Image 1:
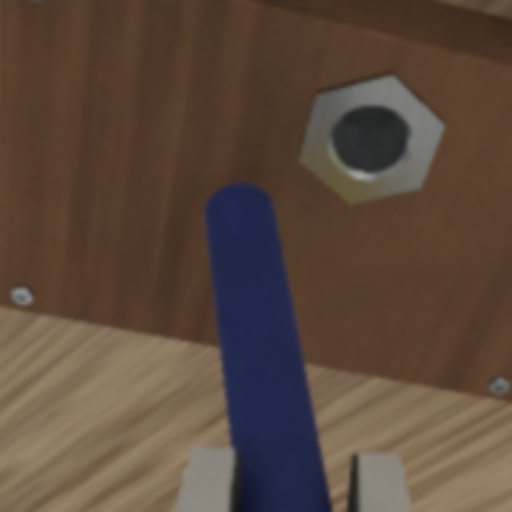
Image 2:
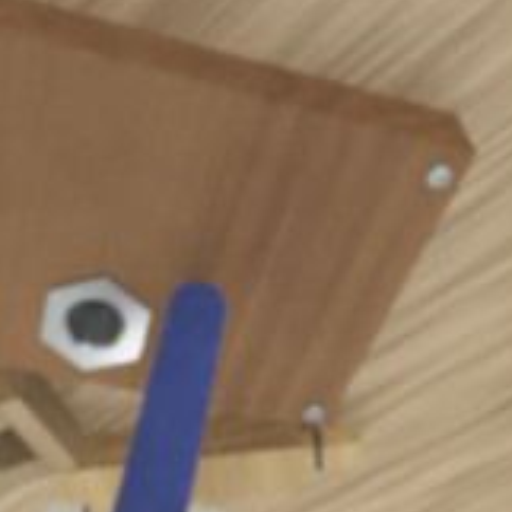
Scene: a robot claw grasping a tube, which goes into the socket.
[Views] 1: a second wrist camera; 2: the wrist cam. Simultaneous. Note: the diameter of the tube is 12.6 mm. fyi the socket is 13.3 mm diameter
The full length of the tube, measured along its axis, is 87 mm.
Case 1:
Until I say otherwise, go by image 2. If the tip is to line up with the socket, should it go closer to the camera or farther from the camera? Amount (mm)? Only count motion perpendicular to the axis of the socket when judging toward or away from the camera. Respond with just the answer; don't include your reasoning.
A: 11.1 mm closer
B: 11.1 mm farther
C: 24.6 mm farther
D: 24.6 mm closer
B
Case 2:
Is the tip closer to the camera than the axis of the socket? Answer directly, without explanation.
yes
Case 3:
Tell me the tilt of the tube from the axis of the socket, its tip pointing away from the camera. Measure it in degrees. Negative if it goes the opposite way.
0
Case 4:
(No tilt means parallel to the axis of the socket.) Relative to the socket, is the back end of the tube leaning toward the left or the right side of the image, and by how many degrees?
Toward the left side, 9 degrees
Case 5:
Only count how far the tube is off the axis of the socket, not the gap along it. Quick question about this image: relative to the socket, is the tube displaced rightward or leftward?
It's displaced rightward.
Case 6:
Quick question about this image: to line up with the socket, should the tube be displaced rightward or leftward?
It should be displaced leftward.
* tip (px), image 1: (239, 213)
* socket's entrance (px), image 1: (370, 143)
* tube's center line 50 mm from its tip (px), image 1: (270, 415)
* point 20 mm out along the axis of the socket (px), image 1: (373, 211)
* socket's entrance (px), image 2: (94, 325)
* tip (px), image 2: (198, 306)
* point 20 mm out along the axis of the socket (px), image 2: (88, 383)
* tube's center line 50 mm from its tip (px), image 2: (159, 474)
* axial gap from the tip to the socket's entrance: 6.6 mm
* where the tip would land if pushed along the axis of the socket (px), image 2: (197, 288)
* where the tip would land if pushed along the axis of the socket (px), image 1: (241, 191)
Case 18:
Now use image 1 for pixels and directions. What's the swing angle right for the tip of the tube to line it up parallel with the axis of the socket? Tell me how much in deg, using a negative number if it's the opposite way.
9
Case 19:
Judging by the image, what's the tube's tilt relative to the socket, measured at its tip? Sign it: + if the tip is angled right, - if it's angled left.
-9°
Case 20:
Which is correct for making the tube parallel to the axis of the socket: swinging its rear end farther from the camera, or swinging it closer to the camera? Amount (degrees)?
0 degrees
